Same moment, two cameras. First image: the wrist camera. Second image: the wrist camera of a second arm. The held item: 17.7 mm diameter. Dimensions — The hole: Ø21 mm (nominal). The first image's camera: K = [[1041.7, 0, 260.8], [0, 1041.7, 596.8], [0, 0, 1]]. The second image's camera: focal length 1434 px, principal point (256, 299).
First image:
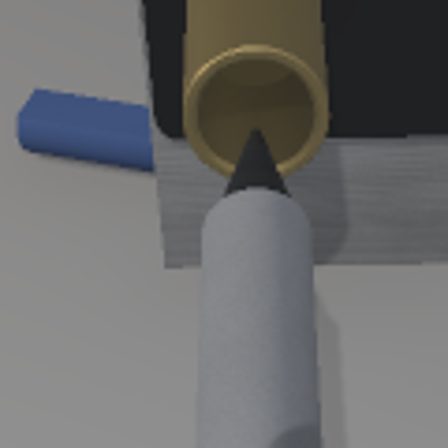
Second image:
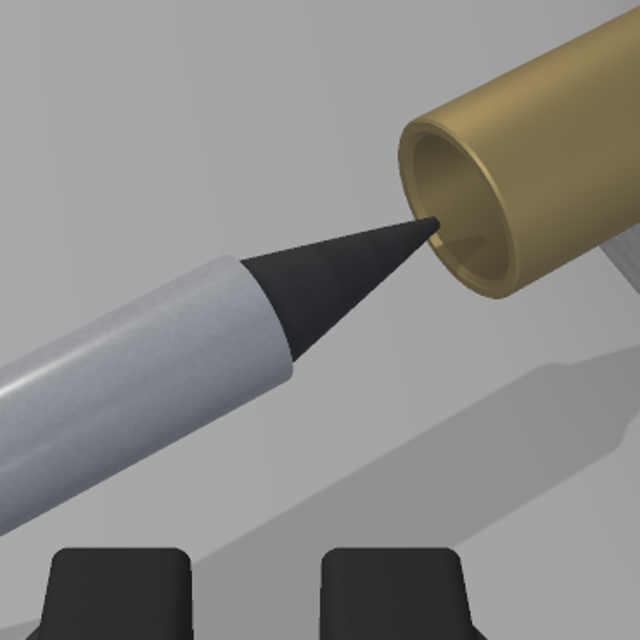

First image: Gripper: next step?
It's lined up and straight, so slide it straight in.
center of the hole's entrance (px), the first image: (255, 119)
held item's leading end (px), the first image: (255, 132)
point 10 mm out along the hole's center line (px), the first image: (256, 154)
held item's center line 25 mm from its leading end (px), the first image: (256, 224)
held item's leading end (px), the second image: (436, 222)
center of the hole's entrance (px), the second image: (454, 211)
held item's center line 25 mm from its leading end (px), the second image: (273, 307)
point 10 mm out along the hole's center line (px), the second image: (391, 244)
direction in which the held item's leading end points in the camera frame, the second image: [0.85, -0.44, 0.28]
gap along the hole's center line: 3 mm
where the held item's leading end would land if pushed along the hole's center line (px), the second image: (453, 213)
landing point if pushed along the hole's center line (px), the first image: (255, 123)
